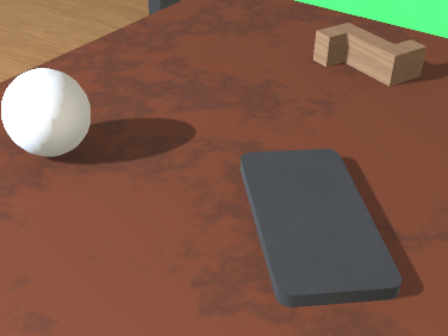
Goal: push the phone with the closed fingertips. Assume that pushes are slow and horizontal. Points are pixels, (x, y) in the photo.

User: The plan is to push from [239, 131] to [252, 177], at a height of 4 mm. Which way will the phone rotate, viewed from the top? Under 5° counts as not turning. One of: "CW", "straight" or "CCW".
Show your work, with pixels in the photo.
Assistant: In the photo, it goes mostly down.
The center of mass is at [311, 217].
The push's line passes left of the center of mass.
Pushing down, left of the center of mass, turns it counterclockwise.
Answer: CCW
